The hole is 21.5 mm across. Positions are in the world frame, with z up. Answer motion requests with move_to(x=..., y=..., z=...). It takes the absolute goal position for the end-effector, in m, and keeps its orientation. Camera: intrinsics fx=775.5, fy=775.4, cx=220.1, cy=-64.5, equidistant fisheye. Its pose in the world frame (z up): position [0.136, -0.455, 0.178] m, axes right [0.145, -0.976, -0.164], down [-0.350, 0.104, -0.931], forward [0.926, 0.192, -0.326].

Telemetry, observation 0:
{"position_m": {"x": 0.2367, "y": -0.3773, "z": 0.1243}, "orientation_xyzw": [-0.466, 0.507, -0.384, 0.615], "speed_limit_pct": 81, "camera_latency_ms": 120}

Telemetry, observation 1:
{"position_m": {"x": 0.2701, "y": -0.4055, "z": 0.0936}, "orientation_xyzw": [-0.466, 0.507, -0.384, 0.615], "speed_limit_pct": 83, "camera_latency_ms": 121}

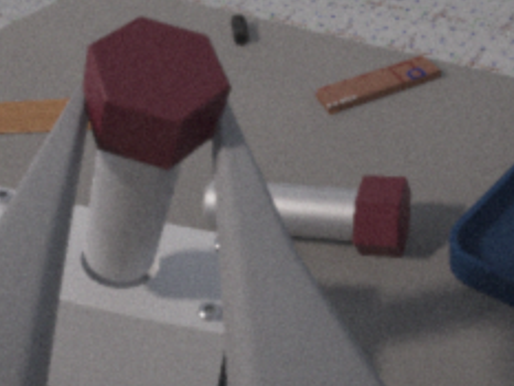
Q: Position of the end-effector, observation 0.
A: {"x": 0.2367, "y": -0.3773, "z": 0.1243}

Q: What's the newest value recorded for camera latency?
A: 121 ms

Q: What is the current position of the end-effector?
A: {"x": 0.2701, "y": -0.4055, "z": 0.0936}
